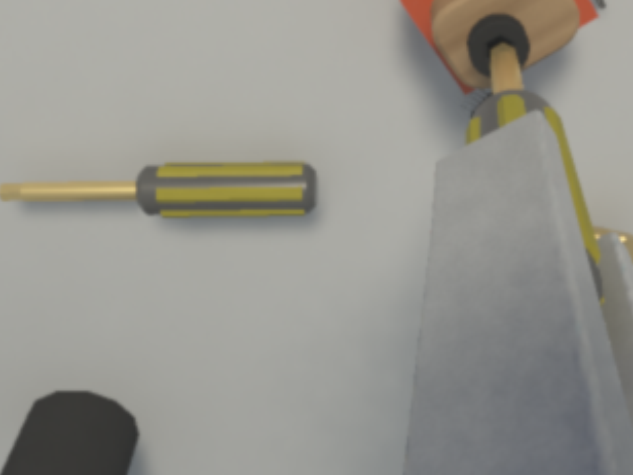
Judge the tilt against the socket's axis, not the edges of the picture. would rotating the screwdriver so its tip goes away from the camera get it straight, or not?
no
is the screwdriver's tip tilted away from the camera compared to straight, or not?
yes
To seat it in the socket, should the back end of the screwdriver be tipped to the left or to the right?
right
